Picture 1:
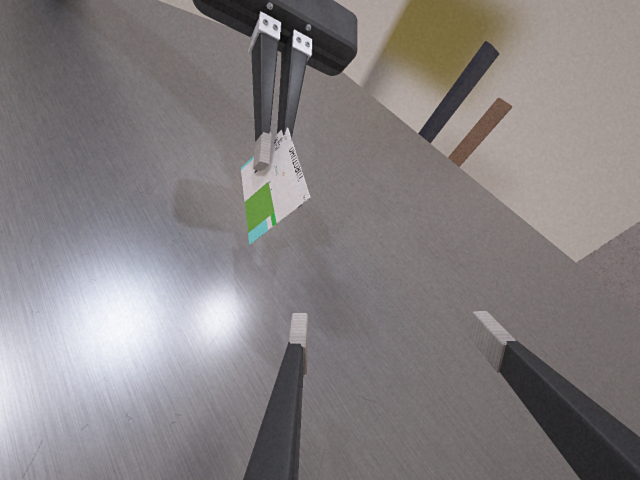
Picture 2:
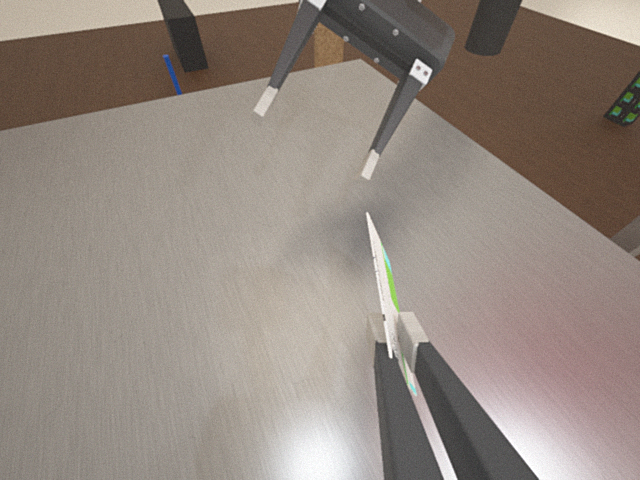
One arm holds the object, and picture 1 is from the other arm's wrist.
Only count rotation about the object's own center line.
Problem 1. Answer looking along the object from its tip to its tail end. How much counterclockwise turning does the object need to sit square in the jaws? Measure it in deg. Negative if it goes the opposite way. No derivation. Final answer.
24
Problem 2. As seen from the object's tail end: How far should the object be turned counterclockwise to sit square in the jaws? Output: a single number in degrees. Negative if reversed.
-24
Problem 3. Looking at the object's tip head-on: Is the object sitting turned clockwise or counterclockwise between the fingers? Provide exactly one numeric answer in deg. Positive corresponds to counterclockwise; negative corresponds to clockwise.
-24
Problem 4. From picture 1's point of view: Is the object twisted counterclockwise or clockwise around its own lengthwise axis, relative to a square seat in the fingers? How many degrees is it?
24 deg clockwise
